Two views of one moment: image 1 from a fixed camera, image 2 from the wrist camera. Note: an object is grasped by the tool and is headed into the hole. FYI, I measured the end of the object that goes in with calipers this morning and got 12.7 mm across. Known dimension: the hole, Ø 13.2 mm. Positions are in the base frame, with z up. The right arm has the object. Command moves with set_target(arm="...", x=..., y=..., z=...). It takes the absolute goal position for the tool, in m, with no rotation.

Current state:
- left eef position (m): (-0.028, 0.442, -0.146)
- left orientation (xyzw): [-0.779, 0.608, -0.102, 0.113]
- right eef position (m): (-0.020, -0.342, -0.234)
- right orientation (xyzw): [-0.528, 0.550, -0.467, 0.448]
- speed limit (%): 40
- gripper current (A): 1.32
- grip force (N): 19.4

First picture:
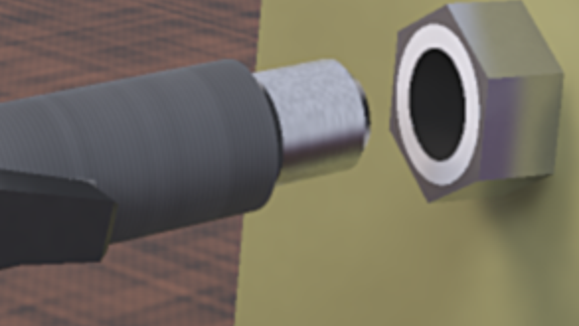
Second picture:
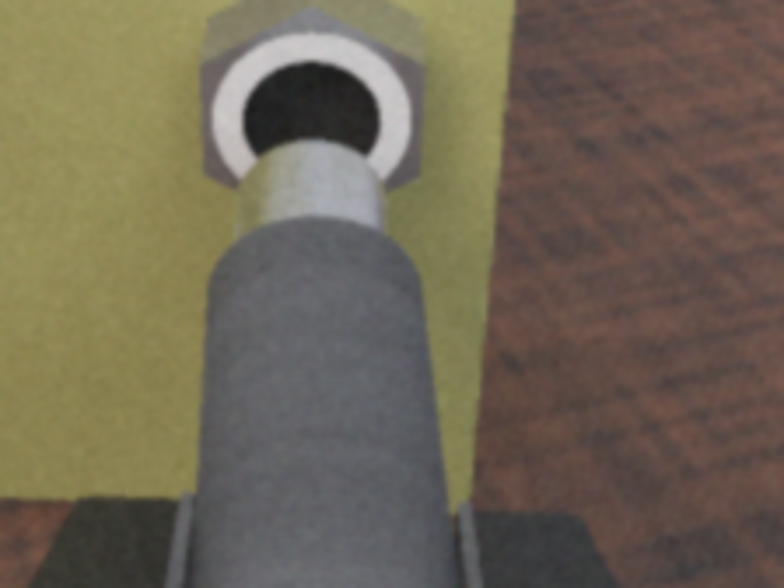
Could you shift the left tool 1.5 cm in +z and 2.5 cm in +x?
set_target(arm="left", x=-0.003, y=0.442, z=-0.131)
